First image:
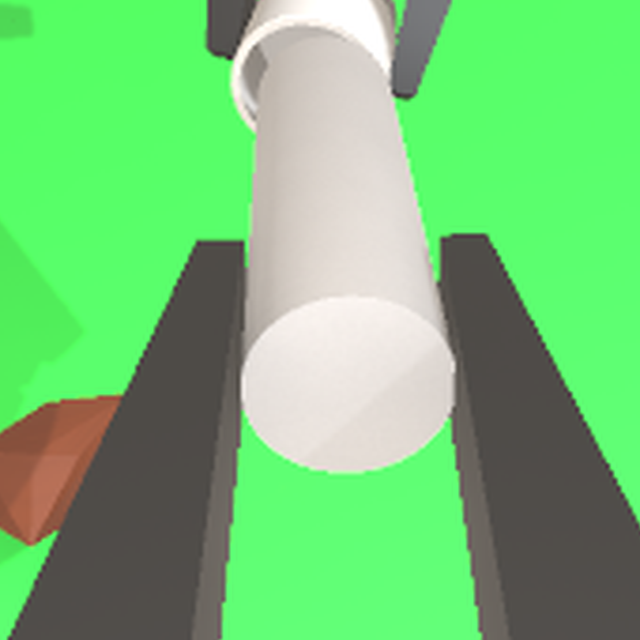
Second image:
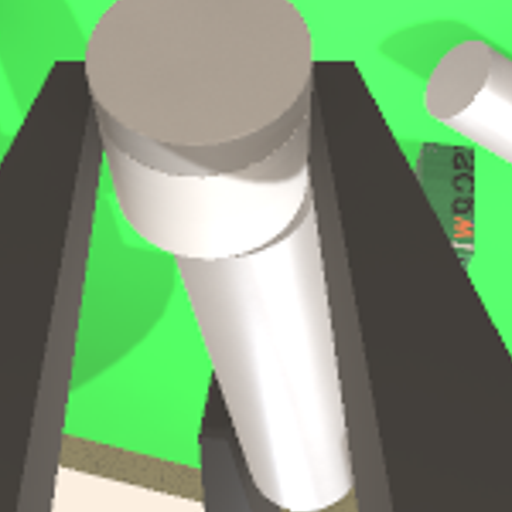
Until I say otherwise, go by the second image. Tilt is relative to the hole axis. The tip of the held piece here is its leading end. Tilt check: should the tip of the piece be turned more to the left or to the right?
right
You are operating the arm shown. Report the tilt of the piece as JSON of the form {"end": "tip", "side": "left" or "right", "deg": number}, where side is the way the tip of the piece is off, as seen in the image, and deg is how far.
{"end": "tip", "side": "left", "deg": 7}
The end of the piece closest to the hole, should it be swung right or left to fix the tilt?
It should be swung right.
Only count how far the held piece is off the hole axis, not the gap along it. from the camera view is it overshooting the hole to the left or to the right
to the right
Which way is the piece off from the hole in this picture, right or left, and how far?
Right, 4.3 mm
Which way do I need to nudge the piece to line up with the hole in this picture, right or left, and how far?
Left, 4.3 mm
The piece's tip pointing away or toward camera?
away
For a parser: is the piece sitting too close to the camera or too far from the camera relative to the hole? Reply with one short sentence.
It is too close to the camera.
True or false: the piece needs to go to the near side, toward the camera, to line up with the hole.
False
